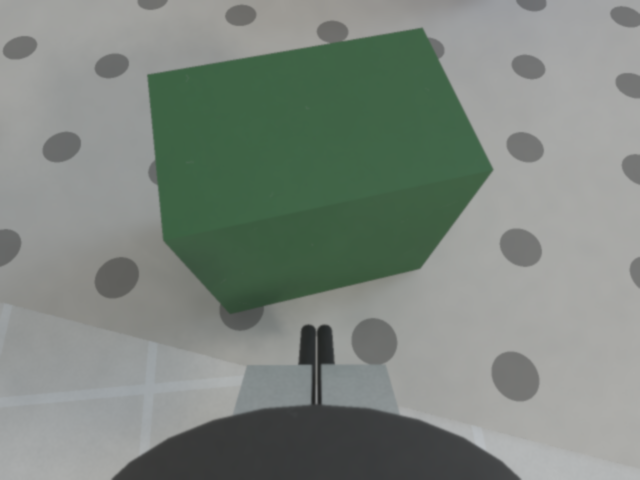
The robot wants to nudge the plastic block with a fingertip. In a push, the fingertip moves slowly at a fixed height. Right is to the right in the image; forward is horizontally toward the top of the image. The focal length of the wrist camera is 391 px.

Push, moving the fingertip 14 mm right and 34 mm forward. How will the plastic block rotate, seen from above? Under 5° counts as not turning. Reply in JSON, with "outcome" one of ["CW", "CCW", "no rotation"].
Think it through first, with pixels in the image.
The push goes from (316, 347) to (359, 239).
In the image, it goes mostly up.
The center of mass is at (312, 192). Projected to the push's height, it's at (312, 214).
The push's line passes right of the center of mass.
Pushing up, right of the center of mass, turns it counterclockwise.
Answer: {"outcome": "CCW"}

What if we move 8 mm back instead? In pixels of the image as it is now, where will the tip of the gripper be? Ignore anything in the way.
(316, 377)
